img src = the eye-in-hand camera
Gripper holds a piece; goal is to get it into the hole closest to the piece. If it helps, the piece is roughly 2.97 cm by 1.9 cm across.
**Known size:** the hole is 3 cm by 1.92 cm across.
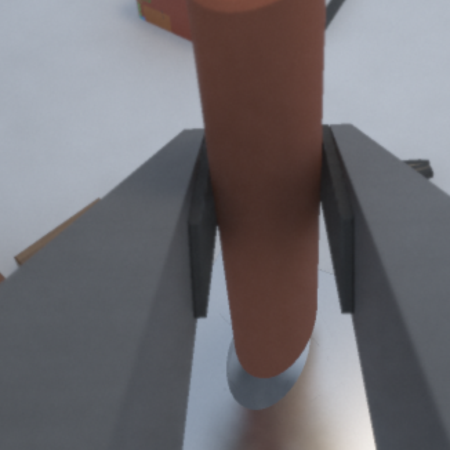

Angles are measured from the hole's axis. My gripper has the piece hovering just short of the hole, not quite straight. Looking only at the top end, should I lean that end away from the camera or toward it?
Away from the camera.
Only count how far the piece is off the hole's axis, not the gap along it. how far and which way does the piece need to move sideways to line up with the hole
2.1 mm left
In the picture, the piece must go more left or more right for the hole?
More left
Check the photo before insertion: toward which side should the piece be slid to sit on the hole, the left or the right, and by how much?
The left, 2.1 mm
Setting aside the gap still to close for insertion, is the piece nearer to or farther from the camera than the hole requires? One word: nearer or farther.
farther
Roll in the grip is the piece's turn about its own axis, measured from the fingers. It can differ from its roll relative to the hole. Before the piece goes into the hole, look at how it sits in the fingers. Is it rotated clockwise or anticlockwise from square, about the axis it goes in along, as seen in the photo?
It's rotated clockwise from square.
